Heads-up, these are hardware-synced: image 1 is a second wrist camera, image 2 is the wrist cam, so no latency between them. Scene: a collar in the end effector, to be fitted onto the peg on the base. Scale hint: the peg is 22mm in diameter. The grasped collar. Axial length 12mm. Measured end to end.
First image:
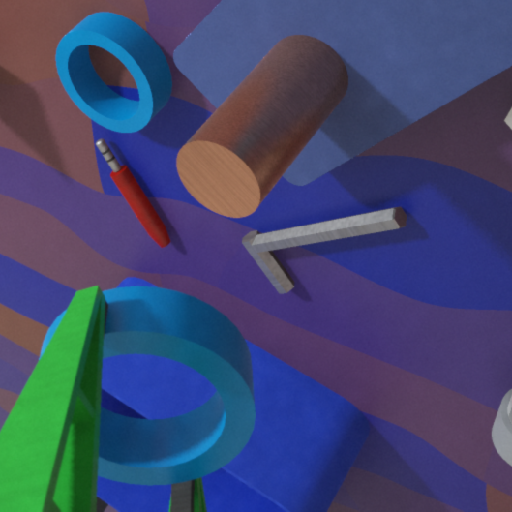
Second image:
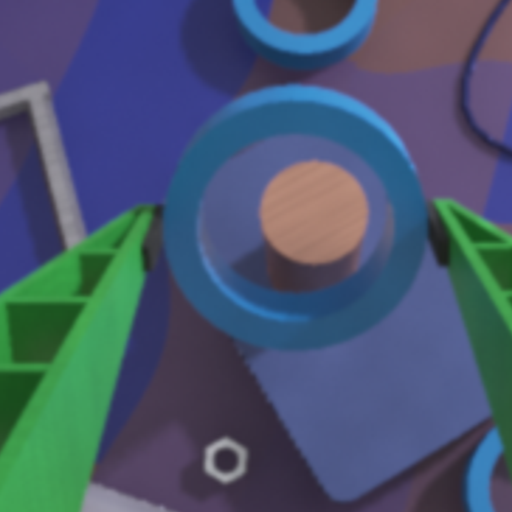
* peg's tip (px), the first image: (217, 180)
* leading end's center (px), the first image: (145, 366)
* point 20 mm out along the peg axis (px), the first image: (169, 236)
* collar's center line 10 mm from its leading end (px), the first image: (142, 407)
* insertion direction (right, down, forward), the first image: [0.58, -0.64, 0.50]
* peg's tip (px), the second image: (314, 211)
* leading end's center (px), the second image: (295, 207)
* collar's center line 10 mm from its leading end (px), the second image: (295, 227)
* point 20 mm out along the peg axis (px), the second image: (315, 181)
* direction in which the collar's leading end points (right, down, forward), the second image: [-0.04, -0.29, 0.95]
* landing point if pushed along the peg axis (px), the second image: (296, 280)
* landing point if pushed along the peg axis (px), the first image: (276, 196)

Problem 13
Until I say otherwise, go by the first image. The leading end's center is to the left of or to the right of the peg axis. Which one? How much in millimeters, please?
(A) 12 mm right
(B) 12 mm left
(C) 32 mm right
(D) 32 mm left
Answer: A

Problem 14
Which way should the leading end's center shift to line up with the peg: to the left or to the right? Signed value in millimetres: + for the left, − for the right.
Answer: 12

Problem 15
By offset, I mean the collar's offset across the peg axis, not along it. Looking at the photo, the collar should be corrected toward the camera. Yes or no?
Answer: No

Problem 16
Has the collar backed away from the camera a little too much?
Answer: No

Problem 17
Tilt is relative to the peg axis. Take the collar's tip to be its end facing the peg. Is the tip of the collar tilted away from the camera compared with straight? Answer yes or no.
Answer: yes

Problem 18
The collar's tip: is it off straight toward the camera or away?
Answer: Away, by 26.3°.

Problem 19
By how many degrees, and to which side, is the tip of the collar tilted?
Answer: 21.7° to the left

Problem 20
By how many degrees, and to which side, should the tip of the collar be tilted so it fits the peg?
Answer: 21.7° to the right

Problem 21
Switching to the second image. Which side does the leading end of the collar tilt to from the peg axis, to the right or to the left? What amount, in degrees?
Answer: left, 0.8°
